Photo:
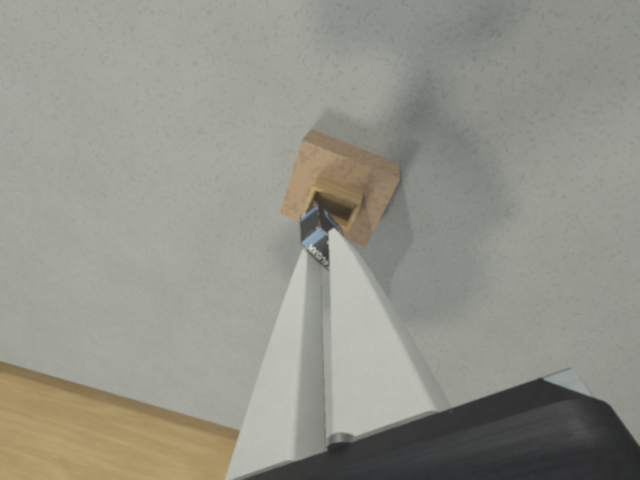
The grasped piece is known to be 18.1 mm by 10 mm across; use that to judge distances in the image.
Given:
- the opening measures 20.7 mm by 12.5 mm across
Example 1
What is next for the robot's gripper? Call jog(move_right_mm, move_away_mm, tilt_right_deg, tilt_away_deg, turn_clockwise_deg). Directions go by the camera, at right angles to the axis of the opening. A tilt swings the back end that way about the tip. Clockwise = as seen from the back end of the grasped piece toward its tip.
jog(2.5, -1.4, -11, 9, -30)
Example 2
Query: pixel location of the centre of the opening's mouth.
[331, 210]
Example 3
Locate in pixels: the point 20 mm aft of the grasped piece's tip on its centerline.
[324, 240]
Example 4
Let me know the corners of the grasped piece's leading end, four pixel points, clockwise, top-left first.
[303, 214], [316, 203], [339, 227], [326, 238]
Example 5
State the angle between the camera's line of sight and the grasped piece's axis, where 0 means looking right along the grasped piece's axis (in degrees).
23
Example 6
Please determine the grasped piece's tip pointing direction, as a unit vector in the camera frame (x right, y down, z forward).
[-0.06, -0.44, 0.90]
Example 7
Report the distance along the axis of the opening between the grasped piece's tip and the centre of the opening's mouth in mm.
11.0 mm
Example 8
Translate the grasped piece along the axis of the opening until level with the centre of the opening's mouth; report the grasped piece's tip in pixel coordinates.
[325, 210]
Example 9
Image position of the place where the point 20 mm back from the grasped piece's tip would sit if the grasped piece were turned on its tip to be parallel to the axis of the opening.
[312, 243]
